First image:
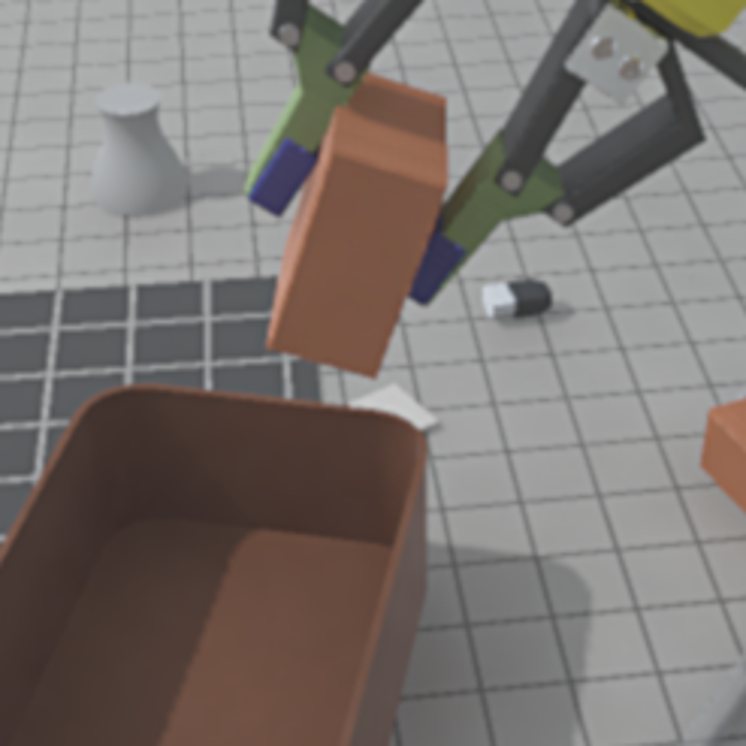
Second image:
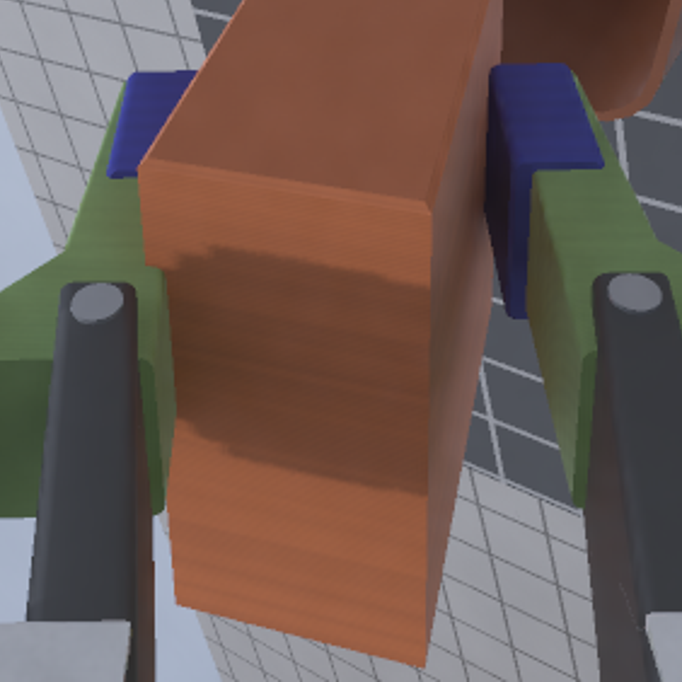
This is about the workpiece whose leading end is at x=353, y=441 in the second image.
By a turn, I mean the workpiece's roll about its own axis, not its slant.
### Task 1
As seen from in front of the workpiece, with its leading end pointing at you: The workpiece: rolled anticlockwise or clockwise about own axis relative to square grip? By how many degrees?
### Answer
anticlockwise, 15.6 degrees
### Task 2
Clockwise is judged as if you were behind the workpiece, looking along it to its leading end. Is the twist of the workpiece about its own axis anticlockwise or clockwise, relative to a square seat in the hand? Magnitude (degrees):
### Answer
clockwise, 15.6 degrees
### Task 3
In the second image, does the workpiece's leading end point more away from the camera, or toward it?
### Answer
away
